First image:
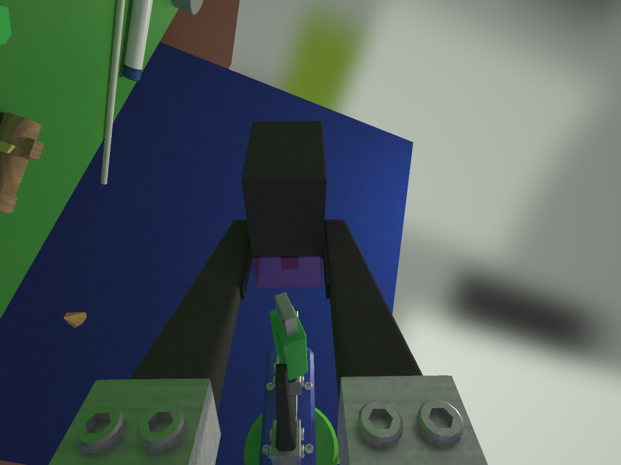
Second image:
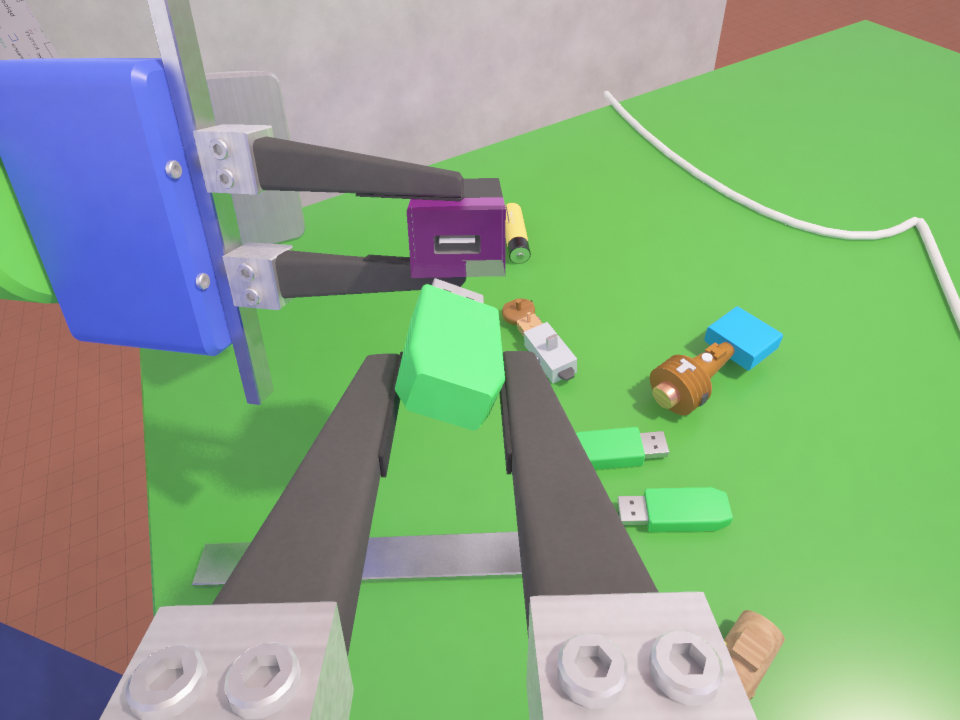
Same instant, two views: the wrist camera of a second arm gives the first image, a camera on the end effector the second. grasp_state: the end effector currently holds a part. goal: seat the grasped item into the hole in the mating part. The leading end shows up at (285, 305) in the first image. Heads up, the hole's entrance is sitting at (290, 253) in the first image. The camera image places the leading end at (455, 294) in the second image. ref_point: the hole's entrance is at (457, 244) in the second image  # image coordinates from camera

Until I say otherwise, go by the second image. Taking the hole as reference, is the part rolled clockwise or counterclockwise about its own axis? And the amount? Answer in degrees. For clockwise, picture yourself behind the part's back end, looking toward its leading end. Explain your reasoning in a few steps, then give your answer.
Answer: Across its leading end, its midline runs from (431, 286) to (480, 303)
Matched to the hole, that would run from (430, 295) to (481, 294)
So it's rolled about 21° clockwise
Answer: Clockwise, 21 degrees
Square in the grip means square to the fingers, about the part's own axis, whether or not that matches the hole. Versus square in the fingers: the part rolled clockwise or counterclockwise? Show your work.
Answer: Across its leading end, its midline runs from (431, 286) to (480, 303)
Square in the fingers, that would run from (430, 295) to (481, 294)
So it's rolled about 21° clockwise
Answer: Clockwise
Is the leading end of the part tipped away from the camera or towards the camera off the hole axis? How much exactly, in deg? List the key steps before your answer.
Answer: Leading end at (455, 294)
30 mm back along its center line: (451, 354)
If it were straight, that would be at (453, 358)
The difference has a component of 3.6 px towards the camera
At about 4.7 px/mm, that's 3.6 / 4.7 = 0.8 mm
Its back end leans asin(0.8 / 30) = 2° that way, so its leading end points away from the camera
Answer: Away, 2 degrees
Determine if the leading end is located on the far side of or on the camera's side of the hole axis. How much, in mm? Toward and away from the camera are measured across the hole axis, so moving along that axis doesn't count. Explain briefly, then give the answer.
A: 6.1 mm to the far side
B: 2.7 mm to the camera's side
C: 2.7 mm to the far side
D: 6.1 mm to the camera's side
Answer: The second image: leading end at (455, 294), hole at (457, 244)
The first image: leading end at (285, 305), hole at (290, 253)
Let g be the gap along the axis, d the offset away from the second image's camera, and s the offset to the right in the second image
s ≈ 0.2 mm
In the second image it looks 11.4 mm out along the axis: 0.31 g + 0.95 d = 11.4
In the first image it looks 19.0 mm out along the axis: 0.67 g + 0.01 d - 0.74 s = 19.0
Solving: g = 28.5 mm, d = 2.7 mm
Answer: C
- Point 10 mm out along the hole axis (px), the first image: (291, 273)
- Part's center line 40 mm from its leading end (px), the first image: (291, 358)
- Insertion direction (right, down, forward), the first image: [0.01, -0.71, -0.70]
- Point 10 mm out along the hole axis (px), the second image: (456, 257)
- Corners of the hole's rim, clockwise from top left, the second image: (433, 235), (480, 234), (480, 253), (434, 254)
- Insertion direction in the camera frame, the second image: [-0.02, -0.49, 0.87]
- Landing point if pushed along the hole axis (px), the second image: (457, 254)
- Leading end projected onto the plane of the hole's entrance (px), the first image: (281, 253)
